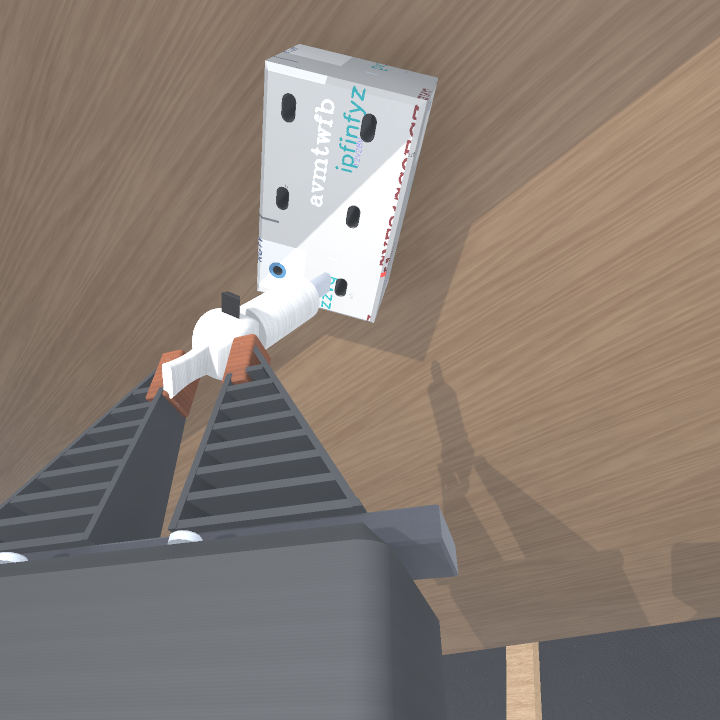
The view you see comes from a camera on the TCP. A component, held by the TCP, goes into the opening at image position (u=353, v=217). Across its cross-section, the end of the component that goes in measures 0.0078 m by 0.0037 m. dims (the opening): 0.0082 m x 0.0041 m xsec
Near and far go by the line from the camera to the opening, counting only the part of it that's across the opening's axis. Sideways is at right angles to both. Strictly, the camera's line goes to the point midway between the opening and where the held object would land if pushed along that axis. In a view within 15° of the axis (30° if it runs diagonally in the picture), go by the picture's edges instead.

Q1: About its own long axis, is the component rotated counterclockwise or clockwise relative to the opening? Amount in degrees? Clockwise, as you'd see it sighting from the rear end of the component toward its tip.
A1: 4 degrees counterclockwise

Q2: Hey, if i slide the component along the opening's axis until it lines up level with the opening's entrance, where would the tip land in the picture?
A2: (345, 246)

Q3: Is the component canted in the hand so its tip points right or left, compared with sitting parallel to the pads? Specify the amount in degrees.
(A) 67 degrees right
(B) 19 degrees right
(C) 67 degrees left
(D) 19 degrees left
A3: B

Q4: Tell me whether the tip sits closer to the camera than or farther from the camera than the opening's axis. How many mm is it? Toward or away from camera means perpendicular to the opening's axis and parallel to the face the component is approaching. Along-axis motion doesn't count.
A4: 13 mm farther

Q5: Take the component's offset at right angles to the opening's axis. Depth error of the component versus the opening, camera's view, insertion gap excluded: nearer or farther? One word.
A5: farther

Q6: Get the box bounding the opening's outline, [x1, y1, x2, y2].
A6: [346, 206, 359, 227]

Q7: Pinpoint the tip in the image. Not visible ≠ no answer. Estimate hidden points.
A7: (326, 282)

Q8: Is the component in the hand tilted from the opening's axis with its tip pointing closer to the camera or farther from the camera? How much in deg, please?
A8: 2 degrees farther

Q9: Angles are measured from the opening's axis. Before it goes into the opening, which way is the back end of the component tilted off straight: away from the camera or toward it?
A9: The back end is tilted 2° toward the camera.

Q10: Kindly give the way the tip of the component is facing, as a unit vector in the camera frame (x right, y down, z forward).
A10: [0.45, -0.44, 0.77]

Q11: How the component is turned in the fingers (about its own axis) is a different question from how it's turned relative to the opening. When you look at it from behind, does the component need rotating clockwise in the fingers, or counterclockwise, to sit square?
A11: counterclockwise

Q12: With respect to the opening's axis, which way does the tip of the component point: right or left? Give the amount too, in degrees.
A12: 17 degrees right

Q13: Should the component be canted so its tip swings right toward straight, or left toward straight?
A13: Left
